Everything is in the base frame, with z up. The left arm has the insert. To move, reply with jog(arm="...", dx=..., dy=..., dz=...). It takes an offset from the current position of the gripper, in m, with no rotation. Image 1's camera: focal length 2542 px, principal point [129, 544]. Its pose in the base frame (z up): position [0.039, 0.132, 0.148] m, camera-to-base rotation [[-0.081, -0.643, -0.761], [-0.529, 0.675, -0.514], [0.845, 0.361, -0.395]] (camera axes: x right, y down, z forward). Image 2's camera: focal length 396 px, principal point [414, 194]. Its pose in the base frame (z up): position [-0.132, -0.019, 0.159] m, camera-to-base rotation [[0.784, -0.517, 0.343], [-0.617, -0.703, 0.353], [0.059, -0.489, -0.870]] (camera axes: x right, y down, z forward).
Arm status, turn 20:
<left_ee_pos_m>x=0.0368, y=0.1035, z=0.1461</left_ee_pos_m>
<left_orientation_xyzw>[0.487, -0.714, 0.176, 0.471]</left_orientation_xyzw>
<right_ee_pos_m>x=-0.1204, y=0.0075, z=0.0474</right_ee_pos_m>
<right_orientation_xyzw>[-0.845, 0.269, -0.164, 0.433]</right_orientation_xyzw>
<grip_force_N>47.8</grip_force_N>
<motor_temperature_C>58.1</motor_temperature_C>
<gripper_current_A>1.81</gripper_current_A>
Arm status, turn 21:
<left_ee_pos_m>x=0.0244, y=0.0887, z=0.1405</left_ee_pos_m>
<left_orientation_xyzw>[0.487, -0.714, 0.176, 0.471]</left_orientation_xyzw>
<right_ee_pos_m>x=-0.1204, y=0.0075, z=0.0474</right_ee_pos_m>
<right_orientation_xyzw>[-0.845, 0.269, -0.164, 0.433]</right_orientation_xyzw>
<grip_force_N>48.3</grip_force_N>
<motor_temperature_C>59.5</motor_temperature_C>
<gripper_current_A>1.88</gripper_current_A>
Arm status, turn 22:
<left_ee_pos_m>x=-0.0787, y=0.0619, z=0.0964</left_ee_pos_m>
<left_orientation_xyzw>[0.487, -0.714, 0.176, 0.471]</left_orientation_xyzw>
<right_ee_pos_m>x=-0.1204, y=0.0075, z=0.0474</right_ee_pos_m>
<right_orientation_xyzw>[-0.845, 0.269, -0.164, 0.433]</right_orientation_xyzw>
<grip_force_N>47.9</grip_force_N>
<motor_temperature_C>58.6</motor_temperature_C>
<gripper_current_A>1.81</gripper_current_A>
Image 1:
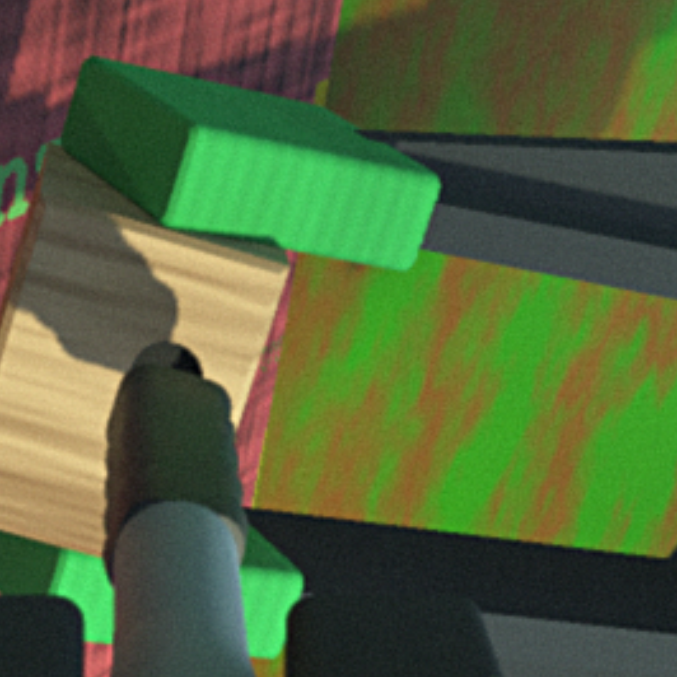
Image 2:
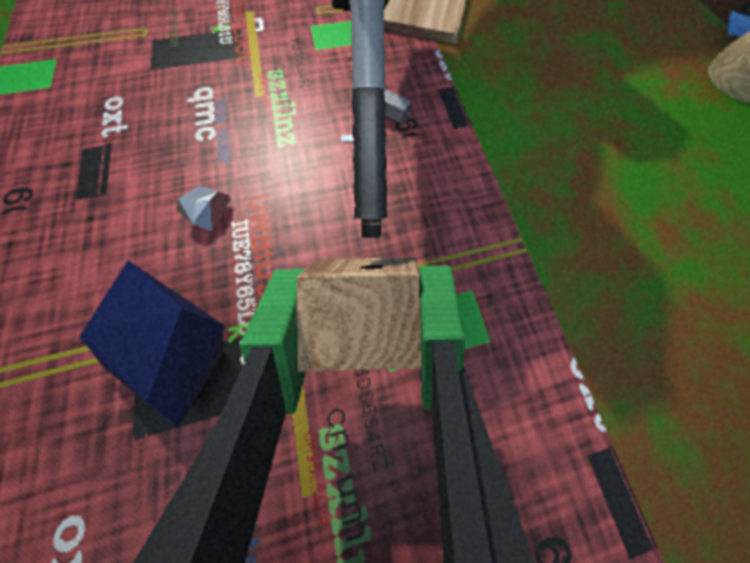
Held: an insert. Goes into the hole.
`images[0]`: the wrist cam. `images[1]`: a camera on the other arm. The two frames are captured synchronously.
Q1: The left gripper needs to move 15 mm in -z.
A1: jog(arm="left", dx=0.0000, dy=0.0000, dz=-0.0150)
